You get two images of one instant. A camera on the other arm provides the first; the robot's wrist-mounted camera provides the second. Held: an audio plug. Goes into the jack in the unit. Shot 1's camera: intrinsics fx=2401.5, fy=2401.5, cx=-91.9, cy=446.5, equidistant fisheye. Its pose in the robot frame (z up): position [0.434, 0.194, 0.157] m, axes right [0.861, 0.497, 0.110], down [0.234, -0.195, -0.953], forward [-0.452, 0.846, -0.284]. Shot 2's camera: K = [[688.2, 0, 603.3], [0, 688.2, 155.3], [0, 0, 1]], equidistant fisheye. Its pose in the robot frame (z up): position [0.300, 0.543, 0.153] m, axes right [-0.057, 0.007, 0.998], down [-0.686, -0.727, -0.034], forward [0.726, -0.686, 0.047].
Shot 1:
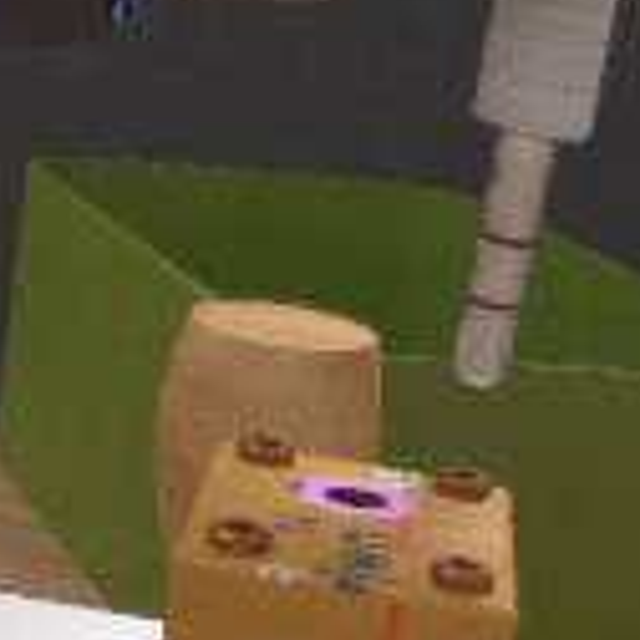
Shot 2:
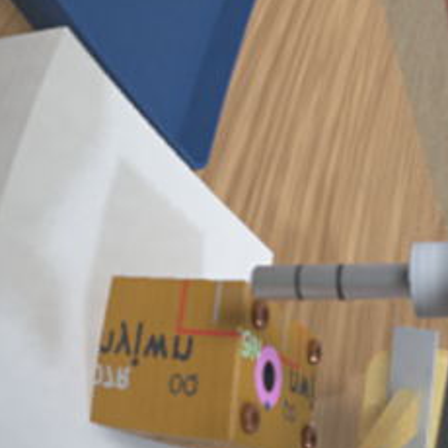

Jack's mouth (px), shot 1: [355, 498]
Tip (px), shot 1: [476, 378]
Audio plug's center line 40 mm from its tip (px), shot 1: [548, 34]
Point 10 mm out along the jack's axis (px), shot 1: [371, 405]
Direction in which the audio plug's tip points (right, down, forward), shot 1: [-0.13, 0.93, 0.36]
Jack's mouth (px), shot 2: [268, 376]
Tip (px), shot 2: [253, 282]
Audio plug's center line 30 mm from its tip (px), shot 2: [416, 280]
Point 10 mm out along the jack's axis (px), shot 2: [311, 378]
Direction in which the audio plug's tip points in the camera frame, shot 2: [-0.99, 0.04, -0.13]
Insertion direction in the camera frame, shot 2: [-1.00, 0.03, -0.05]
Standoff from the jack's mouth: 8 mm
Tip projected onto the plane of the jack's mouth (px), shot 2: [214, 281]
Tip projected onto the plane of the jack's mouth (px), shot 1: [464, 448]
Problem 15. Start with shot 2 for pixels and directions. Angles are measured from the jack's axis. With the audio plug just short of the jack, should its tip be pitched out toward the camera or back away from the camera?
Back away from the camera
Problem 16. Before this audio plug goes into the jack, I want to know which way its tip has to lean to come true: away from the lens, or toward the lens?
Away from the lens
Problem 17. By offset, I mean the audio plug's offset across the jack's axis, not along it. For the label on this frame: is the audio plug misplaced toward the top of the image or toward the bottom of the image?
Top
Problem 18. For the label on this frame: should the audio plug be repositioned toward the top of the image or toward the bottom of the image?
Bottom
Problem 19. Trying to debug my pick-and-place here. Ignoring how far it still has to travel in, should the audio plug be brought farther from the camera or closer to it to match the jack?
Farther
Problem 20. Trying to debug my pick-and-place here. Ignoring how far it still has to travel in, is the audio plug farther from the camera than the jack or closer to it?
Closer
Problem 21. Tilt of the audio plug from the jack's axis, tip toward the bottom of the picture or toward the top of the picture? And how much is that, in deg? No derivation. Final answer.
Down, 1°
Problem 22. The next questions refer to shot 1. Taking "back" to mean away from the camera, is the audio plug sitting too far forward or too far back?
too far back
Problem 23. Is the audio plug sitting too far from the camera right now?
Yes
